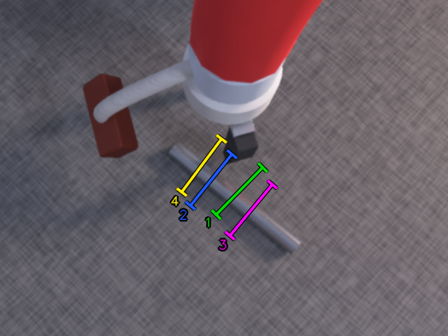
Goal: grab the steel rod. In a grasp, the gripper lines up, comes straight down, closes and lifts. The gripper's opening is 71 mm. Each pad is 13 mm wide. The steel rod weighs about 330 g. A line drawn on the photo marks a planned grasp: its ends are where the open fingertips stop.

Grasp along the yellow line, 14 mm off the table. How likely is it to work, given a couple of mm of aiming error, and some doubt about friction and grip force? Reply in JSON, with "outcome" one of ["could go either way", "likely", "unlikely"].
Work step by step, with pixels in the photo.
Open fingertips: (181, 192) and (221, 138)
Way in: clear.
The fingers overlap it by 4 mm from their tips.
They meet a corner or a slope.
That's too steep for friction to hold.
Answer: {"outcome": "unlikely"}
